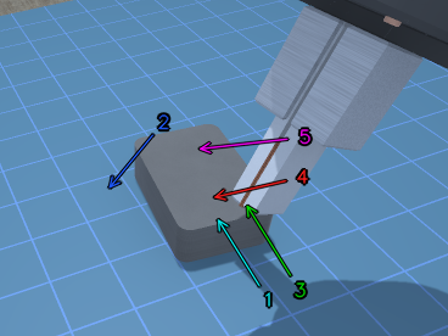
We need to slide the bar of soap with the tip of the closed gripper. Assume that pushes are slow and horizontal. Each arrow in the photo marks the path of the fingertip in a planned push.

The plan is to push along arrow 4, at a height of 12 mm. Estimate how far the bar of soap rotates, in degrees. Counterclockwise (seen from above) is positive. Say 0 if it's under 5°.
-12
